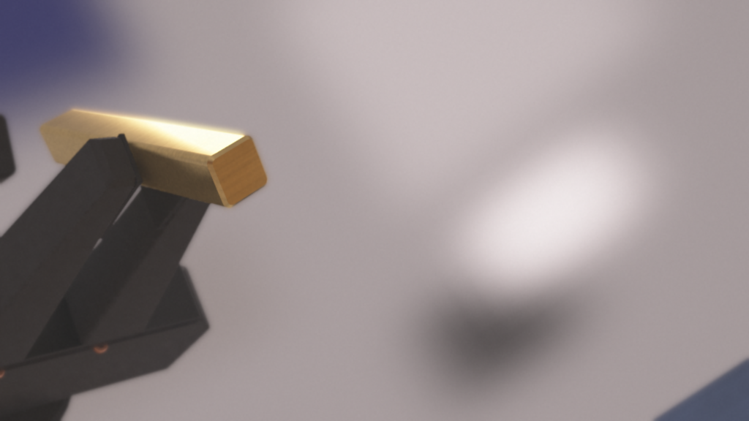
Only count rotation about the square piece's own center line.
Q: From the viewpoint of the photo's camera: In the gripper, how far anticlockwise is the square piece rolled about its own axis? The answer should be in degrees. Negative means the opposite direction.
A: 22
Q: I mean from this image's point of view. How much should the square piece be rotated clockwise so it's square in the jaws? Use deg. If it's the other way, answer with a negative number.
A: 22
